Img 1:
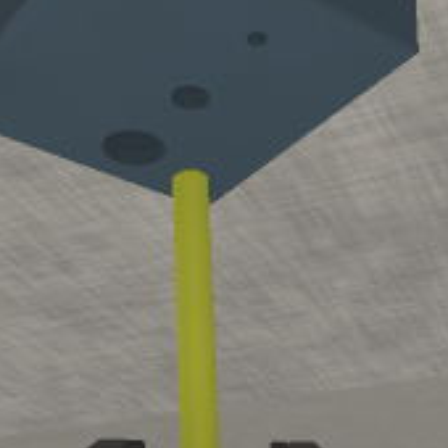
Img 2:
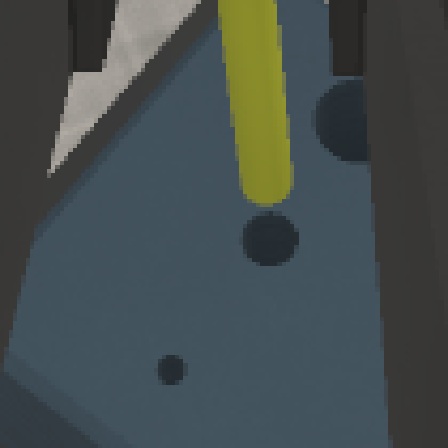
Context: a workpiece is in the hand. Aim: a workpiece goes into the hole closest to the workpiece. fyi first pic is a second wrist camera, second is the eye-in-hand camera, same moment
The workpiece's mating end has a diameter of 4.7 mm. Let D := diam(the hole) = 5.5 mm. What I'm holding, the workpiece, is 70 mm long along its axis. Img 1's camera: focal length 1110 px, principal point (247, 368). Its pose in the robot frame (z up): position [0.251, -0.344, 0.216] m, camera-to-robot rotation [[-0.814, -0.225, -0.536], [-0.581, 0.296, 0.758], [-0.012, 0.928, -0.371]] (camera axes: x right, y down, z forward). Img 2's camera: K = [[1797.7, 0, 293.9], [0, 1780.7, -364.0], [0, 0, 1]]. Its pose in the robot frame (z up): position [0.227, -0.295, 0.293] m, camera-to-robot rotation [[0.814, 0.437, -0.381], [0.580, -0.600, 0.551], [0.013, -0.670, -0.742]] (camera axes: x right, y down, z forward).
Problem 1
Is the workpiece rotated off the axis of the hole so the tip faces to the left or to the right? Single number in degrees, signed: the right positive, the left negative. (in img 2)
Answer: 3
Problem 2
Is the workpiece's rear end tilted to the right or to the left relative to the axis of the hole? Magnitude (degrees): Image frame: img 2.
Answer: left, 3°
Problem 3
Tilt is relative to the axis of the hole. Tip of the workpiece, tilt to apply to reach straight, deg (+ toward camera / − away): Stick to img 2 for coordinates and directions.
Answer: -5°
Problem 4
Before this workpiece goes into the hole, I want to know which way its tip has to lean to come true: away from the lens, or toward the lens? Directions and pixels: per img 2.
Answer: Away from the lens
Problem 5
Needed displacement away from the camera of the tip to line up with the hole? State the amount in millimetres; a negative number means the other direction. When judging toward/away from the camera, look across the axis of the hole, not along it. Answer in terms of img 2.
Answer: 0.2
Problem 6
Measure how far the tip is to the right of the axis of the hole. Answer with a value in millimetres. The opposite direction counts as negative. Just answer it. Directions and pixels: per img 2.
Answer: -0.3
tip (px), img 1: (190, 174)
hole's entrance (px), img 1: (190, 97)
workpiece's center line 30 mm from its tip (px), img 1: (198, 393)
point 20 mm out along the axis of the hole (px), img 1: (186, 227)
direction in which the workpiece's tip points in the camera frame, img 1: [-0.05, -0.96, 0.29]
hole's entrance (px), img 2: (270, 239)
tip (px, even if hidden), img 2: (267, 185)
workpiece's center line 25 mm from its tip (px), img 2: (249, 27)
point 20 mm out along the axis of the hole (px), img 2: (270, 144)
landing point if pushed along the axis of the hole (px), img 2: (267, 240)
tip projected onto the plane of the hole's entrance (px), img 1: (192, 97)
